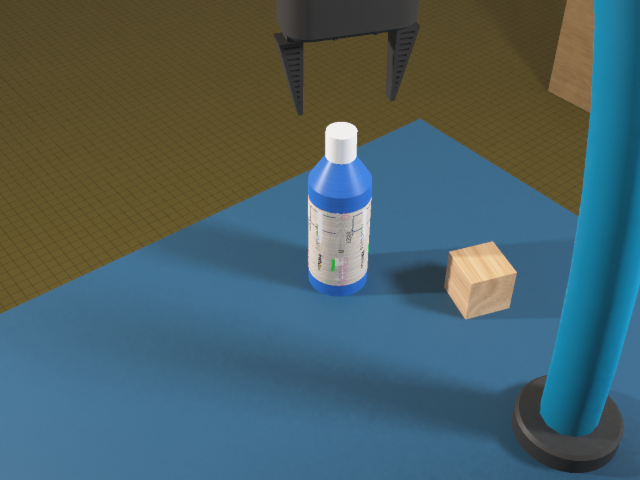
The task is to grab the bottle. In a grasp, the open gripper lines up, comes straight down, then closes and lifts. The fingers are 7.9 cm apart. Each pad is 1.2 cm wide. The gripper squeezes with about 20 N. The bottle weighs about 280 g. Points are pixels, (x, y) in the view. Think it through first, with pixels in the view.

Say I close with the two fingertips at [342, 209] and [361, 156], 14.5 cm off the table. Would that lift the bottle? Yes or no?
Way in: a finger hits the bottle at [354, 126].
Answer: No
